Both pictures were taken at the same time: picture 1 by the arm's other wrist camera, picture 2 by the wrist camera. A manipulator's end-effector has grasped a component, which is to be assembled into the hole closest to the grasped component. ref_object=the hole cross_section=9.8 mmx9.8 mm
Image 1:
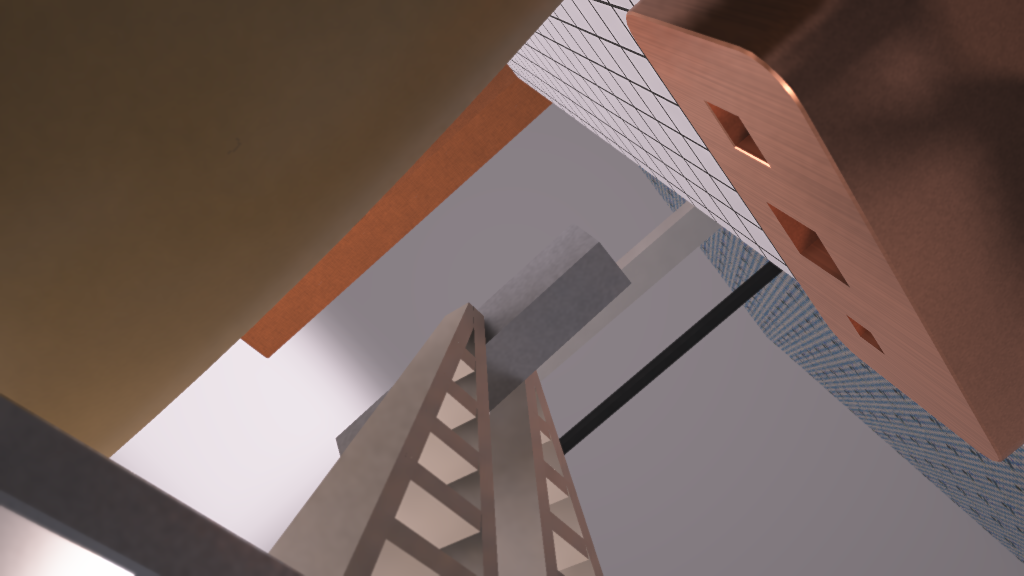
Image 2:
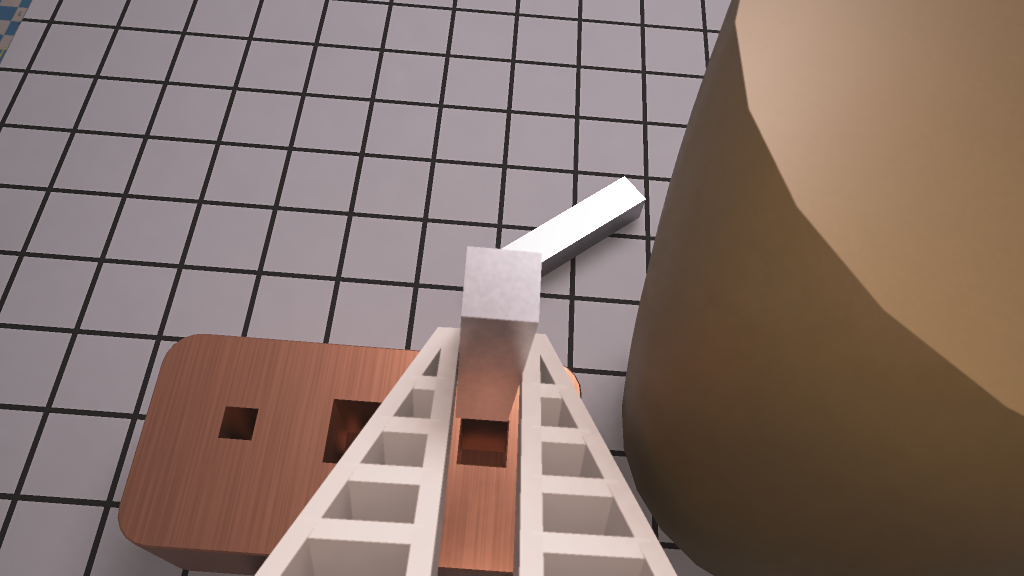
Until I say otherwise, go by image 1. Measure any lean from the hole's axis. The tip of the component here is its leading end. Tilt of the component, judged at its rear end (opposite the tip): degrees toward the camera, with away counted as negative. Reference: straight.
5°

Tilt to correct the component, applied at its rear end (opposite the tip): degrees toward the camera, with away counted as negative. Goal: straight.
-5°

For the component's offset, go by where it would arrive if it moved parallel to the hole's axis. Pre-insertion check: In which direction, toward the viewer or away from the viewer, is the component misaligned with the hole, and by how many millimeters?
Away from the viewer, 1 mm

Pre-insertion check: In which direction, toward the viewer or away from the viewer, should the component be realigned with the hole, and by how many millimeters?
Toward the viewer, 1 mm

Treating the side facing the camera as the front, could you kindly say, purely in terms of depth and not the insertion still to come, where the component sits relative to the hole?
Behind it
